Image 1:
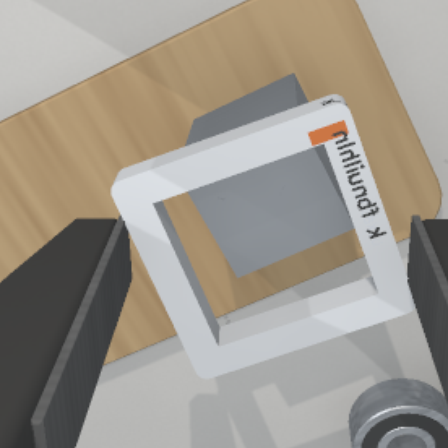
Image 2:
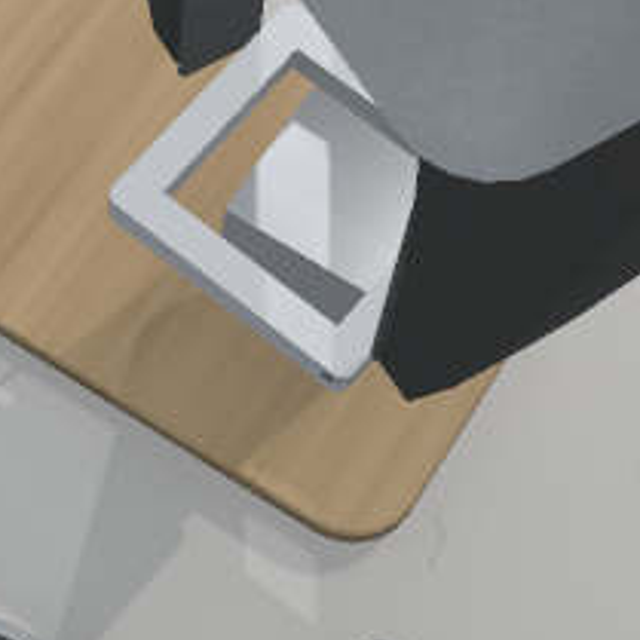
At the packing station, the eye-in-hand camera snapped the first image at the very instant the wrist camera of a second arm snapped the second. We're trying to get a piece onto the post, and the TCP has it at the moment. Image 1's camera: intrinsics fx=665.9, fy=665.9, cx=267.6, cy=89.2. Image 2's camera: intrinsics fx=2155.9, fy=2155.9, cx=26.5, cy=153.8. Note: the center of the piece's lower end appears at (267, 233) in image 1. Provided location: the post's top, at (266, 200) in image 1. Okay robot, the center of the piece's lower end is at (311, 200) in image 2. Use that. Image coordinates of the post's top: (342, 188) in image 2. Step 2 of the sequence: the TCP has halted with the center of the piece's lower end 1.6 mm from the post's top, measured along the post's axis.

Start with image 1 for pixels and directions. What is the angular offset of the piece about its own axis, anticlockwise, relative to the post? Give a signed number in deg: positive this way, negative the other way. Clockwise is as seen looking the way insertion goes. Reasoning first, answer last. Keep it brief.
Across its leading end, its midline runs from (159, 270) to (378, 195)
Matched to the post, that would run from (165, 280) to (373, 184)
So it's rolled about 6° clockwise
Answer: -6
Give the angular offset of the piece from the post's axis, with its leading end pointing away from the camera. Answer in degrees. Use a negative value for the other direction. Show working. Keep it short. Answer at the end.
Leading end at (267, 233)
10 mm back along its center line: (270, 268)
If it were straight, that would be at (267, 270)
The difference has a component of 1.5 px nearer to the camera
At about 6.26 px/mm, that's 1.5 / 6.26 = 0.2 mm
Its tail end leans asin(0.2 / 10) = 1° that way, so its leading end points further from the camera
Answer: 1
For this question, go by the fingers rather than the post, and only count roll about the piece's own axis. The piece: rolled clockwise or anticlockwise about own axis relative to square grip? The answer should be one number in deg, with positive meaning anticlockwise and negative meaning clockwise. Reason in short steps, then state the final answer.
Across its leading end, its midline runs from (159, 270) to (378, 195)
Square in the fingers, that would run from (150, 235) to (383, 231)
So it's rolled about 20° anticlockwise
Answer: 20
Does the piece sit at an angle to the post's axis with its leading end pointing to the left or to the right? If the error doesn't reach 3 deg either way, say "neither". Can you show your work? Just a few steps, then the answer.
Leading end at (267, 233)
10 mm back along its center line: (270, 268)
If it were straight, that would be at (267, 270)
The difference has a component of 3.0 px to the right
At about 7.2 px/mm, that's 3.0 / 7.2 = 0.4 mm
Its tail end leans asin(0.4 / 10) = 2° that way, so its leading end points to the left
Answer: neither
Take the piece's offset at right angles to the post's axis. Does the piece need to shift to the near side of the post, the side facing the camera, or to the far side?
near
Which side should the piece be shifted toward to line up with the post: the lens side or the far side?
the lens side
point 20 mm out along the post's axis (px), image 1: (264, 275)
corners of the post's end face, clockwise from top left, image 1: (175, 172), (298, 116), (355, 228), (237, 278)
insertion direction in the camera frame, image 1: [0.01, -0.31, 0.95]
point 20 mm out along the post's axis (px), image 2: (360, 107)
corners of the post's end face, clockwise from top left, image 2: (313, 86), (458, 167), (372, 295), (224, 209)
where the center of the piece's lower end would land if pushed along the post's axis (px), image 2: (309, 206)
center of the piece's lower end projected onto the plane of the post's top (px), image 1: (267, 228)
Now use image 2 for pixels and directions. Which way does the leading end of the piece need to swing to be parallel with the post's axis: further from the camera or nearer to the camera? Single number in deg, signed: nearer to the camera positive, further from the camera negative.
1
